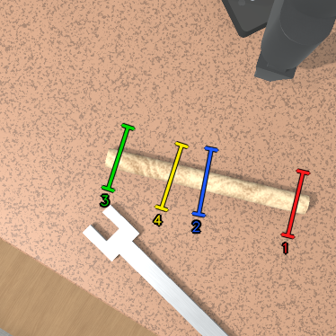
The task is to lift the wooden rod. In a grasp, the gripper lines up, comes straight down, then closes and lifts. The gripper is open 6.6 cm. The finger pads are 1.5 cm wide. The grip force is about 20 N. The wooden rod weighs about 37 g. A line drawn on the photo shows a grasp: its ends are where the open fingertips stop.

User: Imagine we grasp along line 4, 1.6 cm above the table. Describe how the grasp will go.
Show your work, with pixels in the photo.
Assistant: Open fingertips: (161, 208) and (181, 145)
Way in: clear.
The fingers overlap it by 0.4 cm from their tips.
They meet a corner or a slope.
That's too steep for friction to hold.
Answer: It slips out of the fingers as they lift.
